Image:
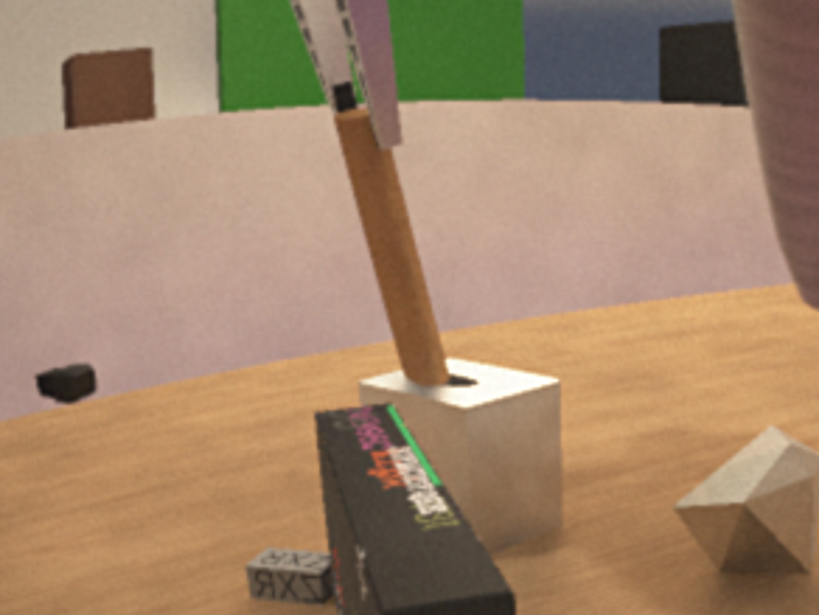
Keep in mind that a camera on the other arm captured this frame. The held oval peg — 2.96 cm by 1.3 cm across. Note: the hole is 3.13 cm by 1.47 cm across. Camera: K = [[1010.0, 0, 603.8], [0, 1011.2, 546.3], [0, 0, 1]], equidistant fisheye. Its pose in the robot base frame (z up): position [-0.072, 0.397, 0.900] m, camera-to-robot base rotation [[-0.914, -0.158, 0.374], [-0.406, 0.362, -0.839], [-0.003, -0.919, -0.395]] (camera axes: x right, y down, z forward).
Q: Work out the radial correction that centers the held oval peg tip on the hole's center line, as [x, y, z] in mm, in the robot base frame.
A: [-4.5, -4.5, 0.0]
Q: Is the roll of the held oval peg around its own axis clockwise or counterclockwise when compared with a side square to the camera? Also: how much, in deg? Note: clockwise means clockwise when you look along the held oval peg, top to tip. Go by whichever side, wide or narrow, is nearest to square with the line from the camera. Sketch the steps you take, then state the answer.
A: Across its tip, its midline runs from (408, 379) to (443, 365)
Square to the camera, that would run from (407, 378) to (444, 367)
So it's rolled about 16° counterclockwise
Final answer: Counterclockwise, 16 degrees
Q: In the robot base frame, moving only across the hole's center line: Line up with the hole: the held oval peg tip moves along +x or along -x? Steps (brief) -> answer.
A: Move right ≈ 6.2 mm, along [-0.83, -0.56, 0.00]
Move farther from the camera ≈ 1.2 mm, along [0.56, -0.83, 0.00]
x: 6.2 × -0.83 + 1.2 × 0.56 = -4.5 mm
Final answer: -x
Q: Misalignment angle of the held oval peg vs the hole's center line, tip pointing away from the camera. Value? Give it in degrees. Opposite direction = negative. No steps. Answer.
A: 9
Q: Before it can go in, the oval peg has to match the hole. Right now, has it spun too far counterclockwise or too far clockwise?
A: clockwise
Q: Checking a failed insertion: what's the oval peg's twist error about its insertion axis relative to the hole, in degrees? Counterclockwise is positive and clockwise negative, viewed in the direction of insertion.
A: -19°
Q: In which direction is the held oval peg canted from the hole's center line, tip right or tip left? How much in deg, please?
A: Right, 11 degrees
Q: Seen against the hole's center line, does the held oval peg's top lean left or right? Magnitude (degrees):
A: Left, 11 degrees
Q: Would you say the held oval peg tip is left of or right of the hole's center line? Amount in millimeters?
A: Left, 6.2 mm
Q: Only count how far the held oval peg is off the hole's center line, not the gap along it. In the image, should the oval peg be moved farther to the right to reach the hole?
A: Yes
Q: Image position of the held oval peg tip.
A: (425, 372)
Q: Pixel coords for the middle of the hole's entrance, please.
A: (444, 379)
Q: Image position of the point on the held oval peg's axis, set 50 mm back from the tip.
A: (388, 232)
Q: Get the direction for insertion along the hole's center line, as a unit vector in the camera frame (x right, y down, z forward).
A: [0.00, 0.92, 0.40]
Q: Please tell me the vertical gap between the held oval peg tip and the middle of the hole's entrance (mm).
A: 2.9 mm
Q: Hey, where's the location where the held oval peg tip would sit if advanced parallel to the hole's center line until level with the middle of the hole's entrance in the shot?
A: (426, 381)
